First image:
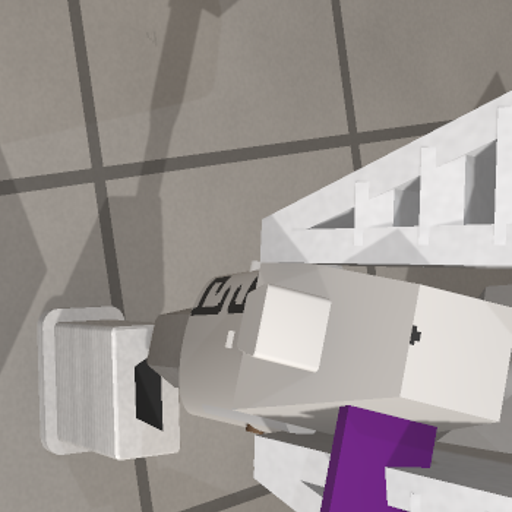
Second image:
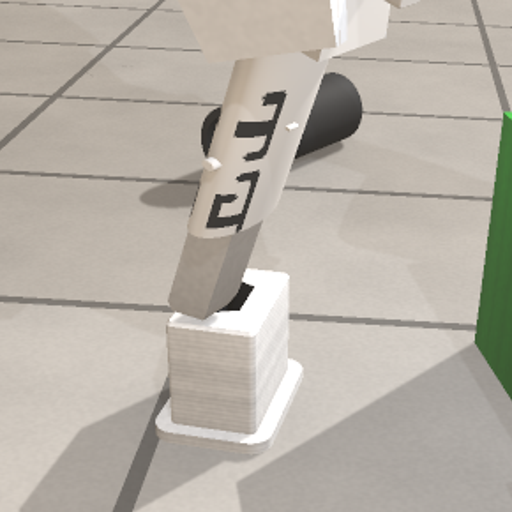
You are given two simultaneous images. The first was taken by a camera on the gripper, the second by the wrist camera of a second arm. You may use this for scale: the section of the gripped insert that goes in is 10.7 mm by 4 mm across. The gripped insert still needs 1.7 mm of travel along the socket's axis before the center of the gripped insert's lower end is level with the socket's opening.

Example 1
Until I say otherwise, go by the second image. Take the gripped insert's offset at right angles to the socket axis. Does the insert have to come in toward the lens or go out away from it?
out
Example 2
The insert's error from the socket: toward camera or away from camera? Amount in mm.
Toward camera, 6 mm.
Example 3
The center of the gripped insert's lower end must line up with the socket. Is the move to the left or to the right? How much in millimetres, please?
right, 3 mm
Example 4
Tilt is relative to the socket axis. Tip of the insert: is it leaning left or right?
Left.
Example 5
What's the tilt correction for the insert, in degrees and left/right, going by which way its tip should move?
17° right
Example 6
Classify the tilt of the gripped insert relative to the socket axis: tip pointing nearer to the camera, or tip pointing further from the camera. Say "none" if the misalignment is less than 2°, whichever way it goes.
further
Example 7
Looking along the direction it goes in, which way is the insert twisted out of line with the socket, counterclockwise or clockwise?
It's twisted 16° clockwise out of line.
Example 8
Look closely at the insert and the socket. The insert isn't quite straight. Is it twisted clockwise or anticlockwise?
clockwise
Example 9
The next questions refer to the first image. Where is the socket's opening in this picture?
(148, 391)
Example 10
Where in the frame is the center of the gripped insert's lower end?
(162, 343)
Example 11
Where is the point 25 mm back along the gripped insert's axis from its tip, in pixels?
(259, 346)
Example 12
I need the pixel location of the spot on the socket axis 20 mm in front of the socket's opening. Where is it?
(269, 413)
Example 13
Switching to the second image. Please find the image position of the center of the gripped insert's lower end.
(204, 304)
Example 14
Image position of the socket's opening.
(230, 296)
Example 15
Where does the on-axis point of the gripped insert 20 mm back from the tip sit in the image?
(253, 154)
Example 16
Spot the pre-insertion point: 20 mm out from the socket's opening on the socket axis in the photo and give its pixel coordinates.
(227, 133)
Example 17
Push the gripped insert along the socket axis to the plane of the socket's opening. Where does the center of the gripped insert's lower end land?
(205, 317)
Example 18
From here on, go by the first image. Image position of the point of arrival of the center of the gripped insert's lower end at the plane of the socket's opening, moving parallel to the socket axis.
(154, 342)
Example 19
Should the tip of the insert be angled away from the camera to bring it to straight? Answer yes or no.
no
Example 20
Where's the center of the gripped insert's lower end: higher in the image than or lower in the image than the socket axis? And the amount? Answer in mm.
higher, 7 mm
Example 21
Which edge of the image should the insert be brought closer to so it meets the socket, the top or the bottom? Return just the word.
bottom
